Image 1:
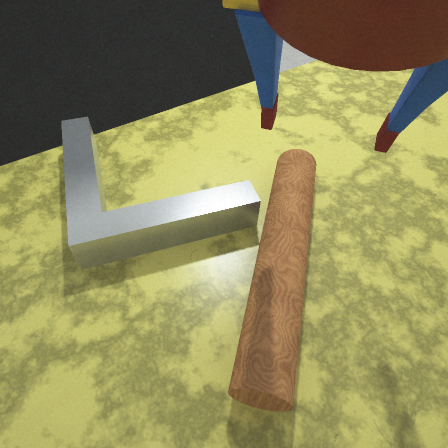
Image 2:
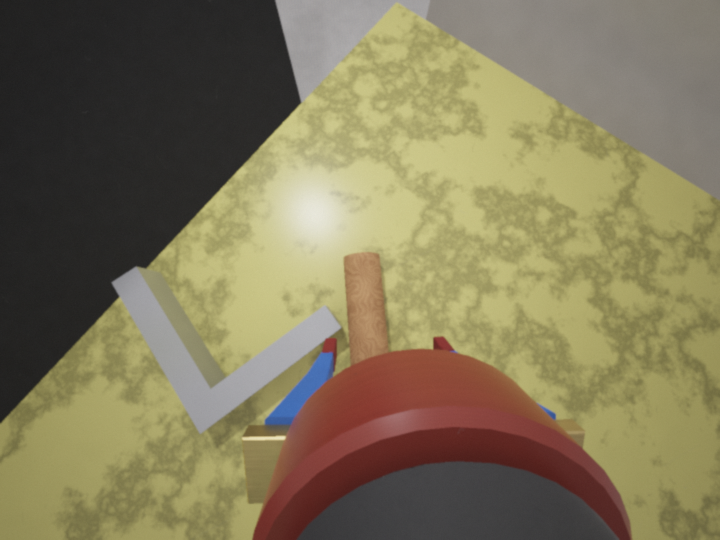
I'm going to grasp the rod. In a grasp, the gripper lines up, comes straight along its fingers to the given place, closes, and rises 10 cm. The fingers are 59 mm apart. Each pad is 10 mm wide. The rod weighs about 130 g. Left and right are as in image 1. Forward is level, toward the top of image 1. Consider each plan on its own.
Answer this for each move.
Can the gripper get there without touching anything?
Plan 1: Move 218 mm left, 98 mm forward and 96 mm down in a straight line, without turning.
No.
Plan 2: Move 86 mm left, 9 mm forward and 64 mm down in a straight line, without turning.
Yes.
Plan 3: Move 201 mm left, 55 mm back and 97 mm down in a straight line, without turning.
Yes.
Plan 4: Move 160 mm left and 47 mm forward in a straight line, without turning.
Yes.
